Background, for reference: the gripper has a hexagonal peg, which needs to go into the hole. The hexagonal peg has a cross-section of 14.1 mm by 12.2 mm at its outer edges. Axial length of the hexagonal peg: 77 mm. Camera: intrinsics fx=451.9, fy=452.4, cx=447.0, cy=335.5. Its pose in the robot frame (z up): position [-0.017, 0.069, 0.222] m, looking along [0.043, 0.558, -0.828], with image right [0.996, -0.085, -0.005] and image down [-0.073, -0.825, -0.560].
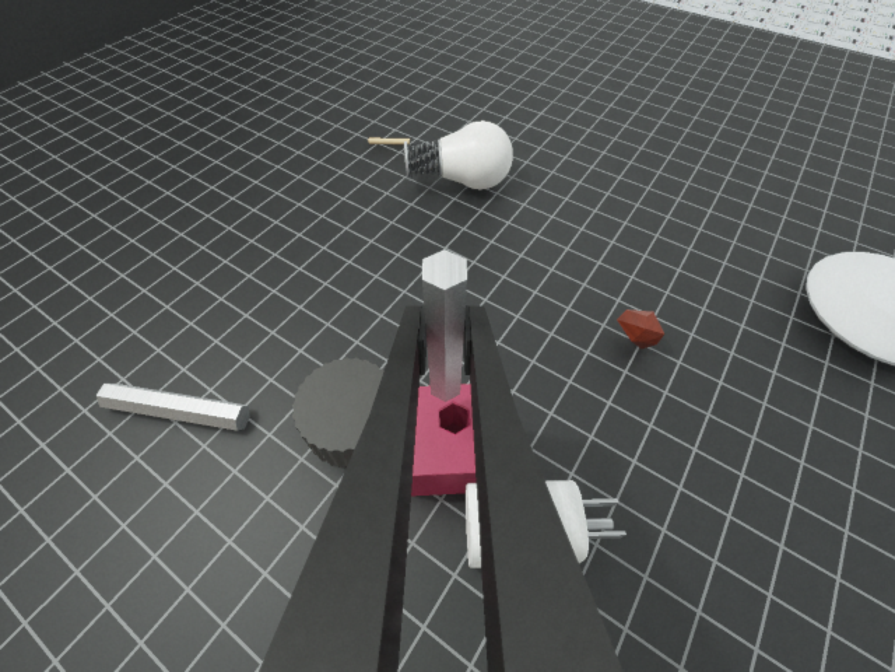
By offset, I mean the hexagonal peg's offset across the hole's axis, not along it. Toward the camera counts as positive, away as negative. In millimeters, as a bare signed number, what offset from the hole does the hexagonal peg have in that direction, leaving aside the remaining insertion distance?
-4.8
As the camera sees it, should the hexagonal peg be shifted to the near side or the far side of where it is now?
the near side
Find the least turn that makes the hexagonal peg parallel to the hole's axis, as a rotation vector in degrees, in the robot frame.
[-3, 0, 0]
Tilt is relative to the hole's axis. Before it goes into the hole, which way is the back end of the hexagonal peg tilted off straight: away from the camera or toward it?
The back end is tilted 2.9° toward the camera.
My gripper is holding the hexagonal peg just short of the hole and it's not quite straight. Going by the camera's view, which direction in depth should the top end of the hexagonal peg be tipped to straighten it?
Away from the camera
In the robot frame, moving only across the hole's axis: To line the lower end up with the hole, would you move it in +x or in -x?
+x
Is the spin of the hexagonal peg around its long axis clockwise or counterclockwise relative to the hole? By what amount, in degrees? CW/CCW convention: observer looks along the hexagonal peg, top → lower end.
clockwise, 2.9°
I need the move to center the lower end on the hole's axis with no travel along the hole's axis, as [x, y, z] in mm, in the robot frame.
[3.2, -5.1, 0.0]
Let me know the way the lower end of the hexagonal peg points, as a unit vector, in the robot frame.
[0.00, 0.05, -1.00]
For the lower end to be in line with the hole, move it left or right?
right
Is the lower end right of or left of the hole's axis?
left
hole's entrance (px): (453, 417)
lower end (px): (445, 386)
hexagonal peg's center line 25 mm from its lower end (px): (445, 358)
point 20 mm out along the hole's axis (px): (454, 398)
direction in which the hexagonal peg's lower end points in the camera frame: [0.00, 0.52, 0.86]
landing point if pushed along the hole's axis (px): (445, 408)
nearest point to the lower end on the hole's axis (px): (454, 396)
